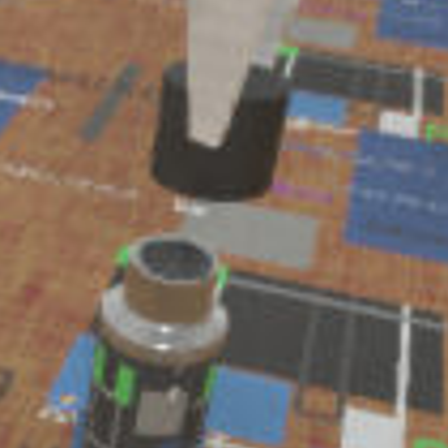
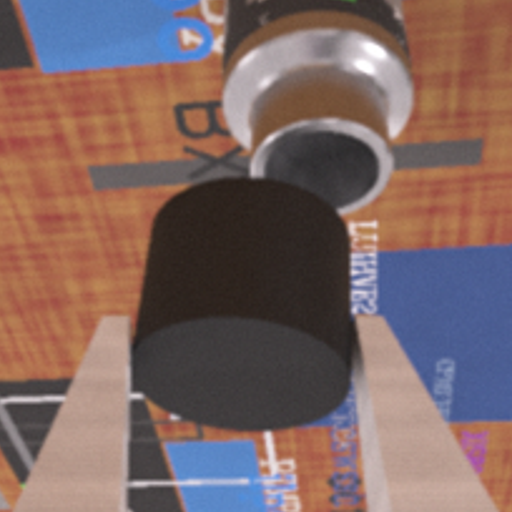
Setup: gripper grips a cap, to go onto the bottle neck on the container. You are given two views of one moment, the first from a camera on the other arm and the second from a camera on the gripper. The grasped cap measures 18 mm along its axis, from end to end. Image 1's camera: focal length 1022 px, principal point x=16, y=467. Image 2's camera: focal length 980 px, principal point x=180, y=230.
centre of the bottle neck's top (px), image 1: x=175, y=257
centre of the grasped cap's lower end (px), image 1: x=210, y=177
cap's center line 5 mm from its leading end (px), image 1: x=215, y=150
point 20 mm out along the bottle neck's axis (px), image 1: x=195, y=153
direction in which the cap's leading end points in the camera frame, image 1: [-0.06, 0.79, 0.61]
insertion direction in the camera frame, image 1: [-0.07, 0.75, 0.66]
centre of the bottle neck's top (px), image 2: x=321, y=172
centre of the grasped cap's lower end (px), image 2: x=249, y=241
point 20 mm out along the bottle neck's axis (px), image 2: x=329, y=306
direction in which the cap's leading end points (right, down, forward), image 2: [0.11, -0.78, 0.62]
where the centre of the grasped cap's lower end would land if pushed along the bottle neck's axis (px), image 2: x=250, y=162
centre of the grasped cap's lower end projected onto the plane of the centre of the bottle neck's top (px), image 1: x=197, y=239
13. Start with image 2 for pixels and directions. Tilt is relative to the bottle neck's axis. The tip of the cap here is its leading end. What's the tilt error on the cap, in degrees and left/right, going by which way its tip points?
4° right
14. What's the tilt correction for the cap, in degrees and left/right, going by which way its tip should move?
4° left
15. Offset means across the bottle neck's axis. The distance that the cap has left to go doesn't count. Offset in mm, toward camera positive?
2 mm
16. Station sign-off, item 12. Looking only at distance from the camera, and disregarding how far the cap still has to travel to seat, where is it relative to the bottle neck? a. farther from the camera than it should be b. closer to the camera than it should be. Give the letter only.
b
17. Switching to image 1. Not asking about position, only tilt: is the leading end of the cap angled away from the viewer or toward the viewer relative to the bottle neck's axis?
toward
